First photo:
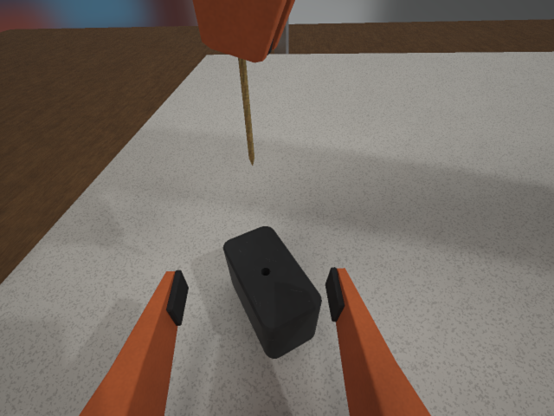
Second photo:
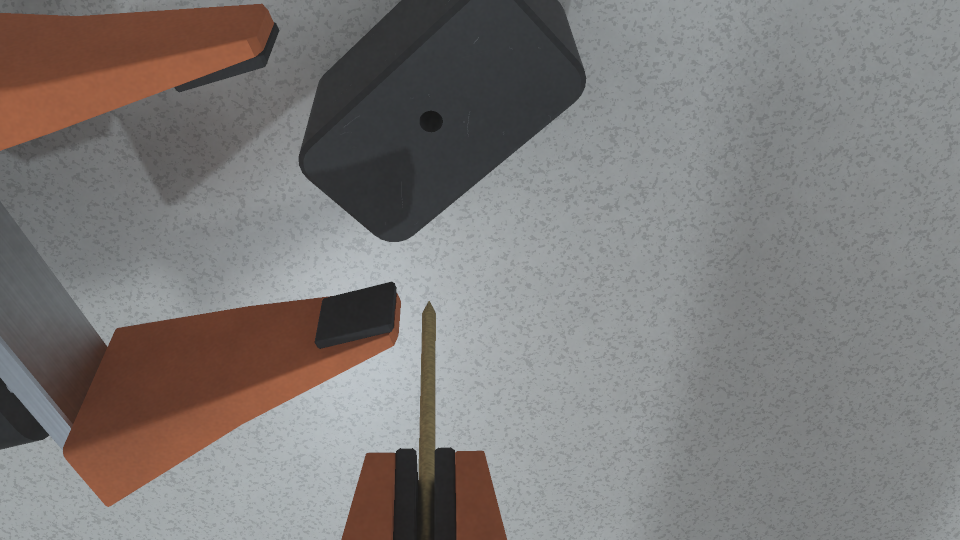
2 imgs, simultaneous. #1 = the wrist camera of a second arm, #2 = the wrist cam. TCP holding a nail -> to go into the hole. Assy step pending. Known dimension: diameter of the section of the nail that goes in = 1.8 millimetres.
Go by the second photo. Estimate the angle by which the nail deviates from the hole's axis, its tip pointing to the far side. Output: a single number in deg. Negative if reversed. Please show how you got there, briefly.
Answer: If it were straight, the nail would be seen about 36° from end-on
It's seen about 36° from end-on
Its rear end leans 36 - 36 = 0°
Final answer: 0
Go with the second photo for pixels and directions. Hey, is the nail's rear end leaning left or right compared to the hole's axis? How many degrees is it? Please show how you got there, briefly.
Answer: Tip at (429, 301)
30 mm back along its center line: (426, 462)
If it were straight, that would be at (426, 462)
The difference has a component of 0.0 px right
At about 9.04 px/mm, that's 0.0 / 9.04 = 0.0 mm
Its rear end leans asin(0.0 / 30) = 0° that way
Final answer: 0°
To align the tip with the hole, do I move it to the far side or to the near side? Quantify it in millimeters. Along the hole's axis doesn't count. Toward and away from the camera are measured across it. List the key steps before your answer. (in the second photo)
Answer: The second photo: tip at (429, 301), hole at (431, 121)
The first photo: tip at (252, 165), hole at (265, 271)
Let g be the gap along the axis, d the offset away from the second photo's camera, and s the offset to the right in the second photo
s ≈ 0.1 mm
In the second photo it looks 24.5 mm out along the axis: 0.43 g + 0.9 d = 24.5
In the first photo it looks 33.3 mm out along the axis: 0.54 g - 0.32 d + 0.77 s = 33.3
Solving: g = 60.5 mm, d = -1.7 mm
Final answer: Far side, 1.7 mm
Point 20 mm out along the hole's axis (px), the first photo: (263, 245)
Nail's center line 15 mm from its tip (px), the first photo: (248, 120)
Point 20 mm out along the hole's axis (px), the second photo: (430, 171)
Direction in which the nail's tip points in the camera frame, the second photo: [-0.04, -0.56, 0.83]
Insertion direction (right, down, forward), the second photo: [-0.04, -0.56, 0.83]
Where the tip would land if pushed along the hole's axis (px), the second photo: (431, 115)
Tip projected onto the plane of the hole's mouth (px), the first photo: (263, 270)
